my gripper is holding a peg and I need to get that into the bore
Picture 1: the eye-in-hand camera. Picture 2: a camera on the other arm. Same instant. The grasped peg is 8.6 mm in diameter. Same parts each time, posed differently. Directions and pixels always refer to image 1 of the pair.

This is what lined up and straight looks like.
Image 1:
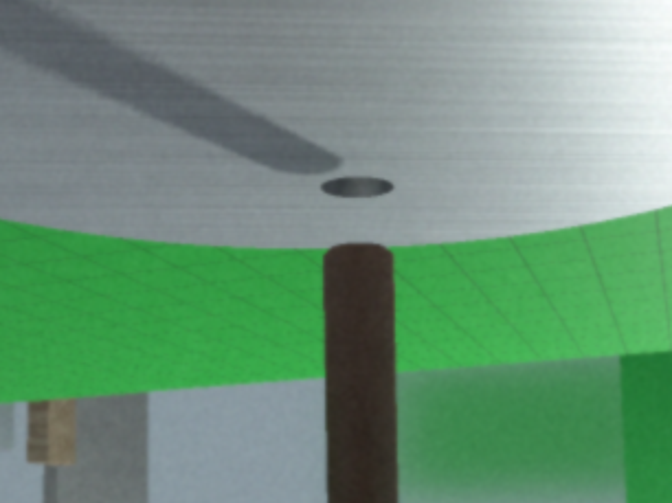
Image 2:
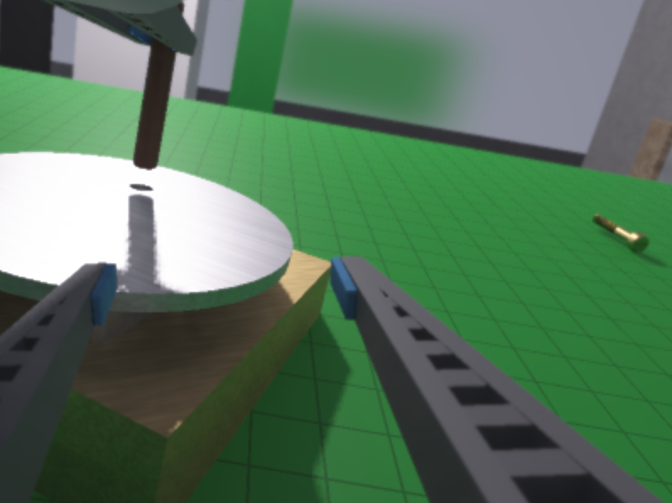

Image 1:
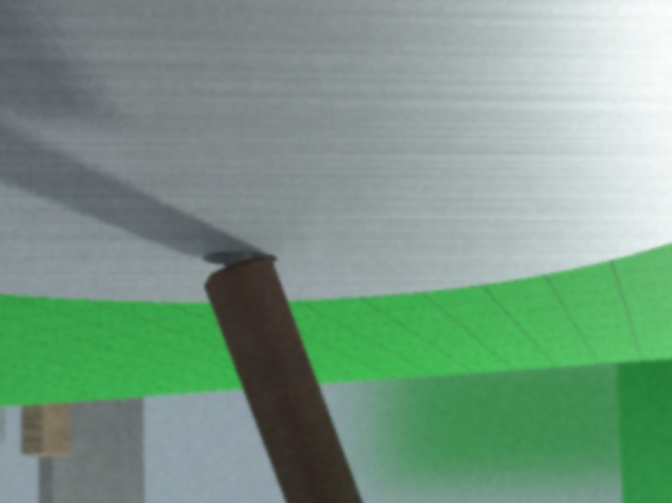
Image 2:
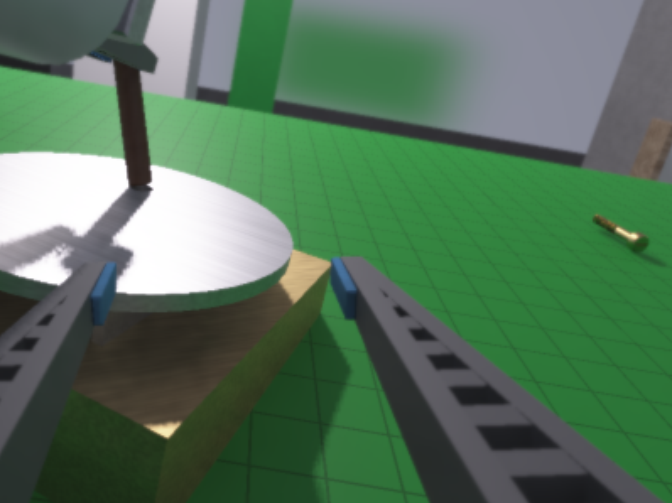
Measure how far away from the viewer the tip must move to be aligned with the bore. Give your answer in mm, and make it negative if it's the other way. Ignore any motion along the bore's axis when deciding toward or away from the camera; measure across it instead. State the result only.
+1.3
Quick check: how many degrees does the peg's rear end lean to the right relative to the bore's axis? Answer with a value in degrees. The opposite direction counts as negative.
+19.5

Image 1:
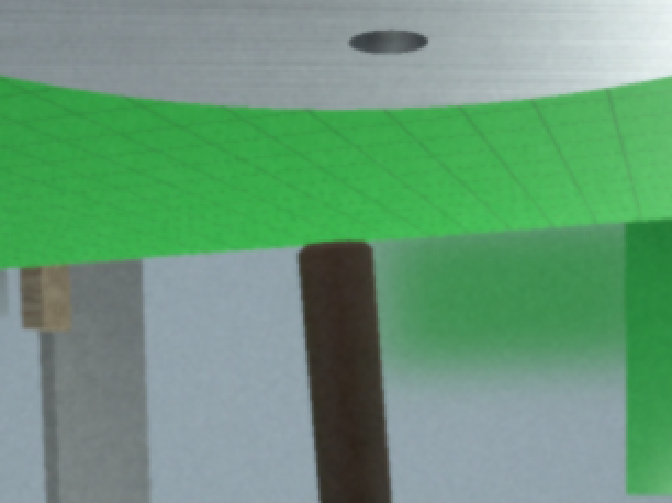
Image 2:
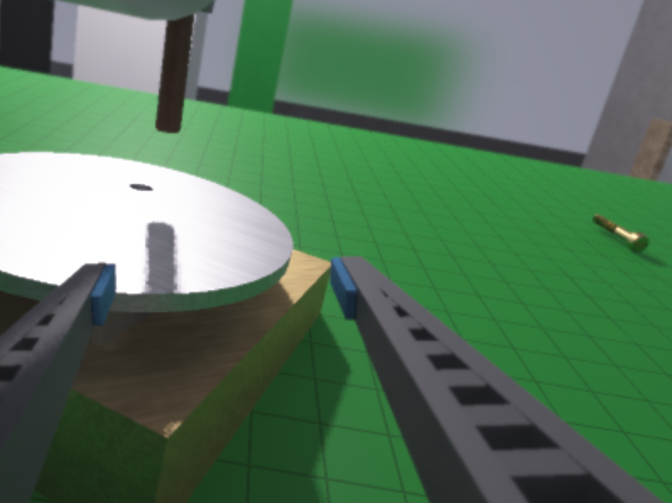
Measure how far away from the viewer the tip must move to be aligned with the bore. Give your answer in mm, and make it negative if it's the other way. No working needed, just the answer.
+0.2
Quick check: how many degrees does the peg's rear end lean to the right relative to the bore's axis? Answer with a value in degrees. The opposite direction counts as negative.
+3.5
